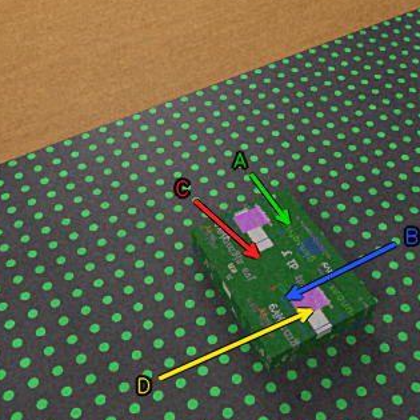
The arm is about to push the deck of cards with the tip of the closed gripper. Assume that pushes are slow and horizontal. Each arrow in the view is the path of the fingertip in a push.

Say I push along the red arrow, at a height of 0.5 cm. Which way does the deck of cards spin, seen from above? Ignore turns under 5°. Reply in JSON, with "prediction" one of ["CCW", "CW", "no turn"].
{"prediction": "no turn"}
